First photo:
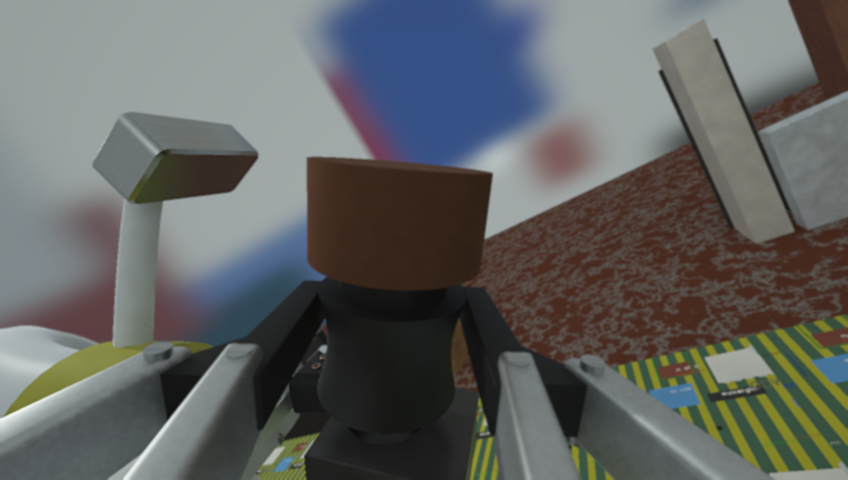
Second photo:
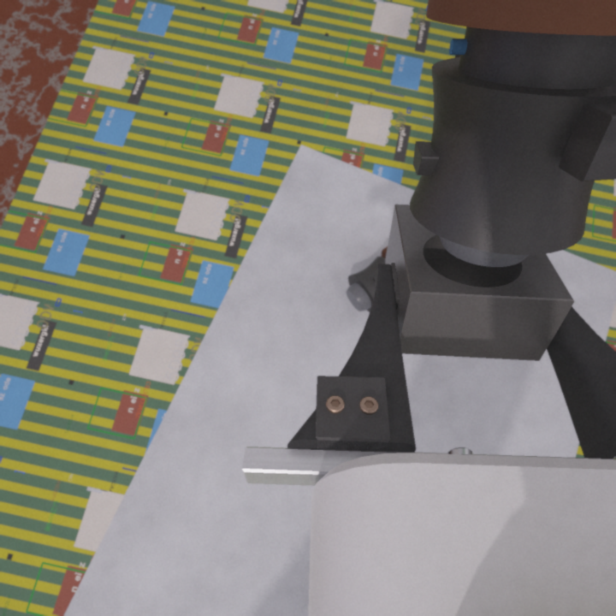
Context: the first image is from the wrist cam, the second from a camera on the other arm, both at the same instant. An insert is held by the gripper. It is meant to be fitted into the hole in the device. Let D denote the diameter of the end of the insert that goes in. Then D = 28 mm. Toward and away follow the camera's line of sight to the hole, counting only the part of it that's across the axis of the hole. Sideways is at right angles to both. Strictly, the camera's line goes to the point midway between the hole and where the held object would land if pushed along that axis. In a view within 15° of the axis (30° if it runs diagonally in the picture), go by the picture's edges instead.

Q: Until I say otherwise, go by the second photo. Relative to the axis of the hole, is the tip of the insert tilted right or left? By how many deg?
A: 2.2° right
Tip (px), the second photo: (483, 244)
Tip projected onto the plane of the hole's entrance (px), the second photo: (479, 255)
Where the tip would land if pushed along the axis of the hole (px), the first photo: (386, 416)
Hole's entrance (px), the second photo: (471, 256)
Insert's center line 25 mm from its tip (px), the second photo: (509, 158)
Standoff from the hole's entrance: 4.0 mm
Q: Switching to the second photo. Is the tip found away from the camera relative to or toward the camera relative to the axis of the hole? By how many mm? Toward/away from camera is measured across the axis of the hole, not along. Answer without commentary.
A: 1.6 mm away
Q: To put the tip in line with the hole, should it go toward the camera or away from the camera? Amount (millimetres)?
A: 1.6 mm toward
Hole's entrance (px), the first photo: (386, 411)
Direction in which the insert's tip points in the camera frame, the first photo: [-0.08, 0.96, 0.25]
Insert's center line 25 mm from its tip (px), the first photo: (390, 342)
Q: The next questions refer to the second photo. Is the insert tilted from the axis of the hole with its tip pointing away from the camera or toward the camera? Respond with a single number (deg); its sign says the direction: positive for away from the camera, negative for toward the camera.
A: -2.7
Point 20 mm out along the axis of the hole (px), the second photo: (492, 194)
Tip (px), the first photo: (386, 407)
